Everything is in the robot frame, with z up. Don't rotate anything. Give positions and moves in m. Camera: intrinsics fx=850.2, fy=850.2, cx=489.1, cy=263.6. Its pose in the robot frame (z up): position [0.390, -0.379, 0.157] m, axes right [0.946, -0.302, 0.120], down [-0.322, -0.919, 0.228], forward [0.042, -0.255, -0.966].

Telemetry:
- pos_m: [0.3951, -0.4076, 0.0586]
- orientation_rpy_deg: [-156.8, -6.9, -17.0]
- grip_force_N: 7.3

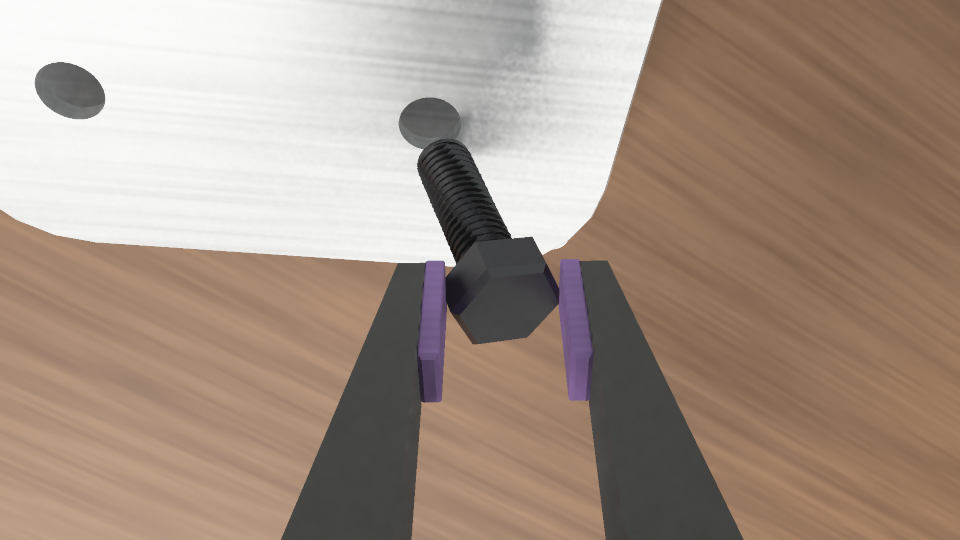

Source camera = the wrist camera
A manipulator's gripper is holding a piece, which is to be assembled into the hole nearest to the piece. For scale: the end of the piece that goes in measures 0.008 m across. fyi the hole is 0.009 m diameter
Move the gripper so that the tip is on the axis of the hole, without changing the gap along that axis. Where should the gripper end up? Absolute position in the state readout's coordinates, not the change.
[0.3942, -0.4044, 0.0601]

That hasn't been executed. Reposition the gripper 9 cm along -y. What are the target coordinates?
[0.3951, -0.4976, 0.0586]
